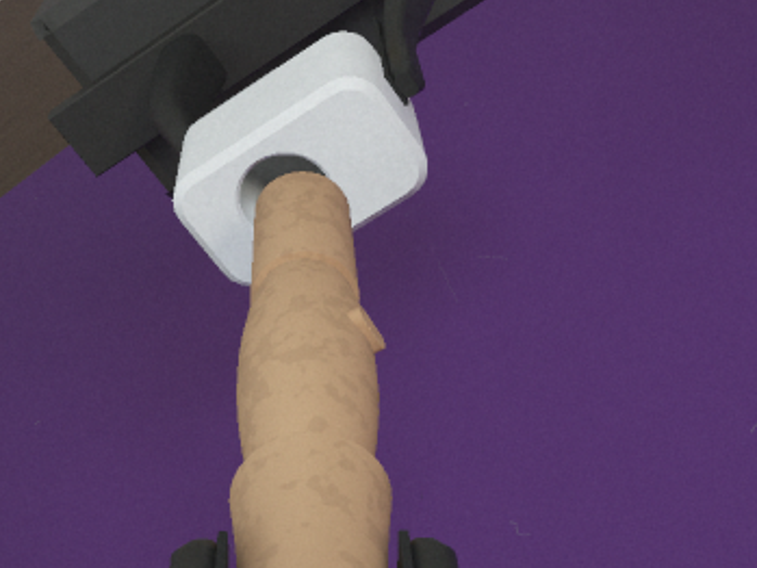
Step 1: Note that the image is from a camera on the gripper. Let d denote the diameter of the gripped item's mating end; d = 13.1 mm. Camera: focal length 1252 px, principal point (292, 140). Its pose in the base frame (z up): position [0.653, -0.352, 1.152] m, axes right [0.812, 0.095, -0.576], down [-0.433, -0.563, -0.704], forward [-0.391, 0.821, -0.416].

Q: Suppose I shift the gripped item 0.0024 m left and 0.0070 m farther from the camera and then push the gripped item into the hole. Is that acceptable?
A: Yes. It's already straight, so go ahead.
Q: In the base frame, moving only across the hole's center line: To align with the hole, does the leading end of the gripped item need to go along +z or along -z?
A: -z
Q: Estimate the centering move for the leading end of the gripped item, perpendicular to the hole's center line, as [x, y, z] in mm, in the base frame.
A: [-5.7, -1.6, -4.4]
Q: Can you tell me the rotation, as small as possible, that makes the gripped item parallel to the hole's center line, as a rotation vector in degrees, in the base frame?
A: [0, 0, 0]
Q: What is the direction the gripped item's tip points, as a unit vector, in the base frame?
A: [-0.19, 0.98, -0.10]
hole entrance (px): (285, 198)
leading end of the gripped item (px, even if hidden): (302, 213)
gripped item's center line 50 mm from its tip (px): (308, 436)
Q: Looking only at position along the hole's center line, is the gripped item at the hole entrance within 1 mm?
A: no
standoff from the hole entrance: 0.0190 m
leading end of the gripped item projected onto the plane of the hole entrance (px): (300, 156)
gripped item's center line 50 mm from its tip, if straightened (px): (308, 436)
